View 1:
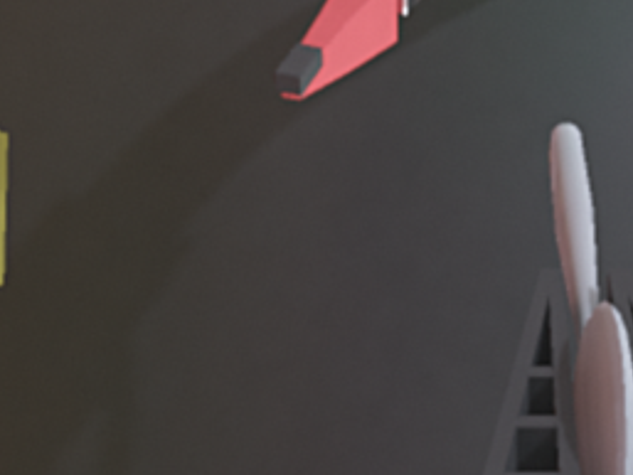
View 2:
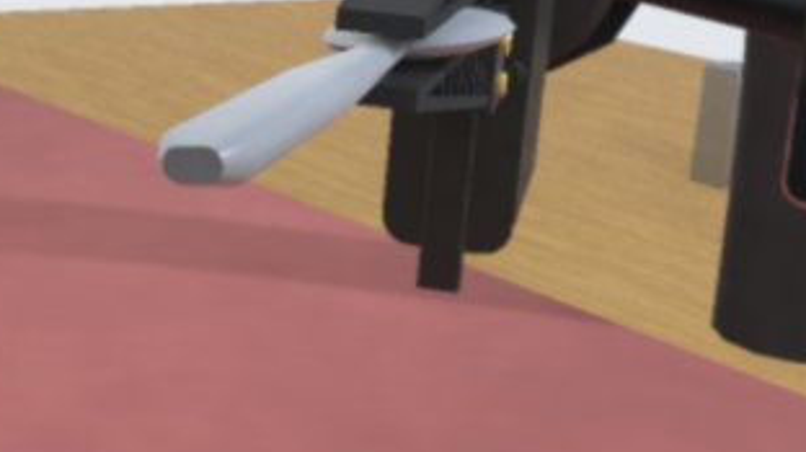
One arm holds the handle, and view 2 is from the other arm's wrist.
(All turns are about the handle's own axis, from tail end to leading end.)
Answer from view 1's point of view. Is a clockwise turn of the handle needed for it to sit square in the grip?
No
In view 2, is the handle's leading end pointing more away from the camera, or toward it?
Toward
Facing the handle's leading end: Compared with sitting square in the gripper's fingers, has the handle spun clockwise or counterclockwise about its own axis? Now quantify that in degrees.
Counterclockwise, 7°
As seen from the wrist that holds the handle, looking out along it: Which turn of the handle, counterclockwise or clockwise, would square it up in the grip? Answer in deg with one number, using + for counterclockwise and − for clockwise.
7
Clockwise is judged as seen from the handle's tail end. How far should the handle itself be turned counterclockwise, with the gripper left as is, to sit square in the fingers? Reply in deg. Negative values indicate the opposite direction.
7
